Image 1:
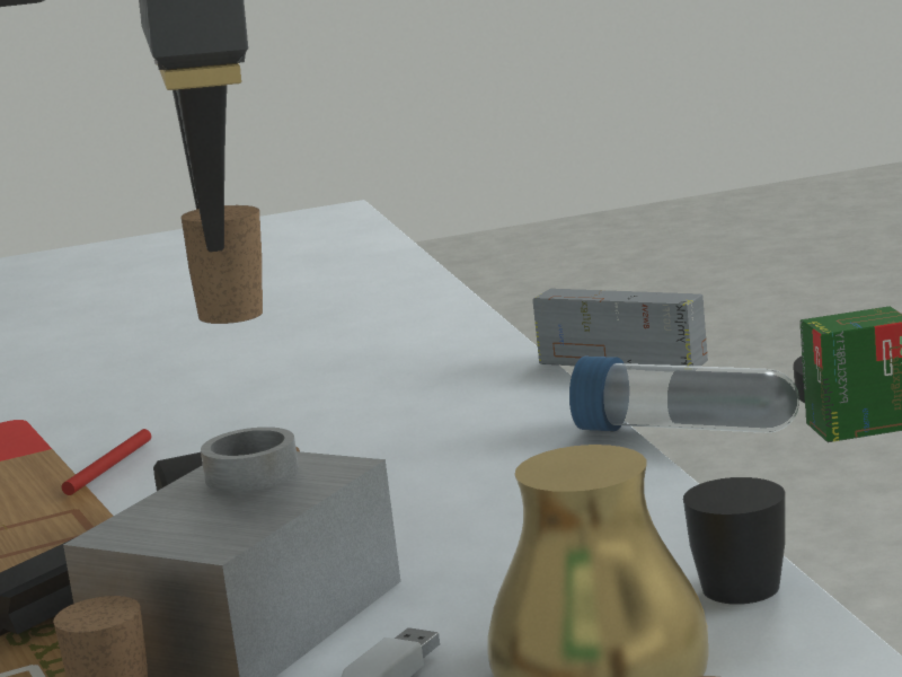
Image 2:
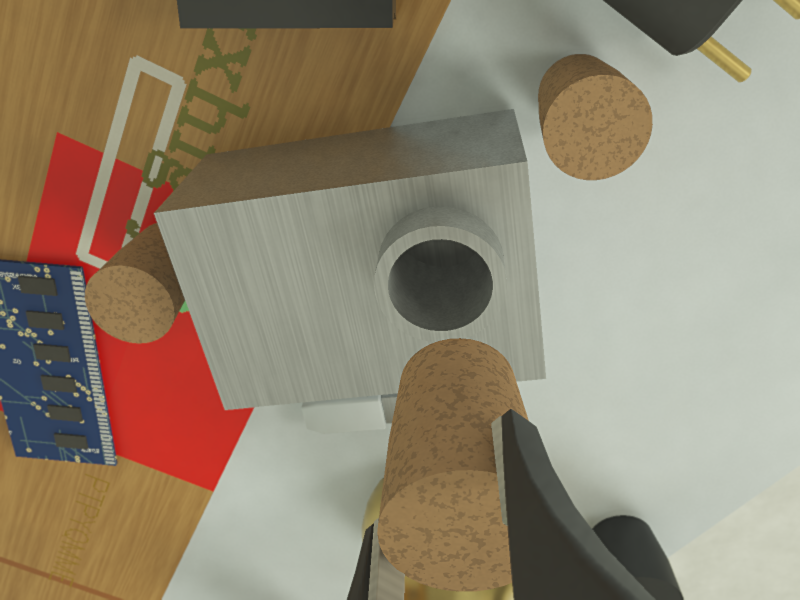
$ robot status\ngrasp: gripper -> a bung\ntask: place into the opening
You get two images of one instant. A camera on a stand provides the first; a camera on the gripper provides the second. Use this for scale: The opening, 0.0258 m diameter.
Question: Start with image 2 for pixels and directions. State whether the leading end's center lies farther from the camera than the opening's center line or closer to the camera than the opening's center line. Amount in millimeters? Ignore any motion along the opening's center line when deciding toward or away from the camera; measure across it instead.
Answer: 3.2 mm closer

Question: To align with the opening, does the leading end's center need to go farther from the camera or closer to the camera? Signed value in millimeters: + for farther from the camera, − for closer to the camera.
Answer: 3.2

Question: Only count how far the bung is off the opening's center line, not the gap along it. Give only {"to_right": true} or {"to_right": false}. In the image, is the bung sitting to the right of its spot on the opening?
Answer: {"to_right": true}

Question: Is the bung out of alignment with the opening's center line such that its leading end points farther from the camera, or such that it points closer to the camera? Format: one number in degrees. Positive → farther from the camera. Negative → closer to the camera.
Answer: -1.7

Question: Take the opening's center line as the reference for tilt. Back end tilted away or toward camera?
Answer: away
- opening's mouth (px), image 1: [247, 442]
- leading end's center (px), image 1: [230, 315]
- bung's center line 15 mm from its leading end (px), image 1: [226, 272]
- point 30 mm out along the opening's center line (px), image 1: [235, 359]
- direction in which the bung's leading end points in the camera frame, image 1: [0.07, 0.96, 0.27]
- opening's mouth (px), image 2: [440, 286]
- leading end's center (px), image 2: [457, 385]
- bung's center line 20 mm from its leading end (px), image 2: [461, 460]
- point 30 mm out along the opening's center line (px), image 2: [437, 356]
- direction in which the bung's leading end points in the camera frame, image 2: [0.03, -0.53, 0.85]
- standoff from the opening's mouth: 44.4 mm
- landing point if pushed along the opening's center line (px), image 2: [456, 275]
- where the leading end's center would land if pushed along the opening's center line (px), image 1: [248, 437]

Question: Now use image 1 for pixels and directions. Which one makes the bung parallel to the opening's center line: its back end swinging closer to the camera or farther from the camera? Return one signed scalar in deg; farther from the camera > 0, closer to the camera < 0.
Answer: 0.0

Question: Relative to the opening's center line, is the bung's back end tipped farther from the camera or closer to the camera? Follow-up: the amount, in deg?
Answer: 0.0 deg

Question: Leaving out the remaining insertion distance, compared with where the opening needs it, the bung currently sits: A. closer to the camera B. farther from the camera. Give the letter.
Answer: B

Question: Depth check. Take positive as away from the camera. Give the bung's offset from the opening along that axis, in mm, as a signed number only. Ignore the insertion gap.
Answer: +5.1
